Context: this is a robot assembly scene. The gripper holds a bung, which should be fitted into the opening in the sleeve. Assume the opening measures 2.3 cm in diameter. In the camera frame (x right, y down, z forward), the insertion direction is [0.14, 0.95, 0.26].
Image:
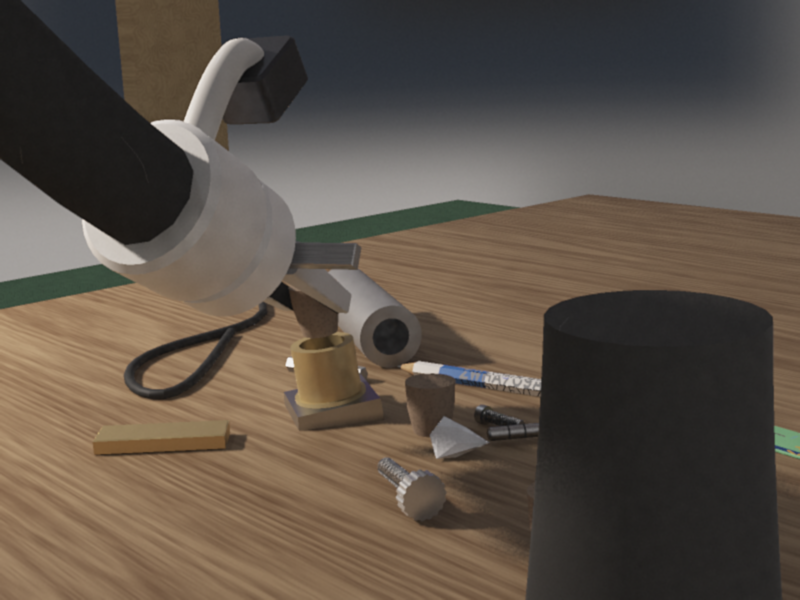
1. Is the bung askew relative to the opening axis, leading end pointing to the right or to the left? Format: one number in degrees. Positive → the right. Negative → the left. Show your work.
Leading end at (320, 332)
10 mm back along its center line: (317, 313)
If it were straight, that would be at (317, 313)
The difference has a component of 0.2 px to the right
At about 2.04 px/mm, that's 0.2 / 2.04 = 0.1 mm
Its rear end leans asin(0.1 / 10) = 1° that way, so its leading end points to the left
Answer: -1

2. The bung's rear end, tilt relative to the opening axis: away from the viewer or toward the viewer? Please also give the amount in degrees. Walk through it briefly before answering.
Leading end at (320, 332)
10 mm back along its center line: (317, 313)
If it were straight, that would be at (317, 313)
The difference has a component of 0.0 px away from the viewer
At about 0.53 px/mm, that's 0.0 / 0.53 = 0.0 mm
Its rear end leans asin(0.0 / 10) = 0° that way
Answer: 0°

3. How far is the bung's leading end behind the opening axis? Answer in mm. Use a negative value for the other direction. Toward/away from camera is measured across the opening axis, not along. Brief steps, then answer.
Leading end at (320, 332), opening at (321, 342)
Gap along the axis ≈ 5.4 mm
Pushed straight in, it lands at (322, 342)
Its miss has a component of 0.5 px toward the viewer
Scale that way ≈ 0.58 px/mm
Offset = 0.5 / 0.58 = 0.9 mm
Answer: -0.9

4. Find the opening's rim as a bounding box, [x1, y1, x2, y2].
[299, 334, 344, 350]

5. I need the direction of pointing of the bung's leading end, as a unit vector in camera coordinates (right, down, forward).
[0.13, 0.96, 0.26]

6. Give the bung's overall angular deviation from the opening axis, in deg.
1°
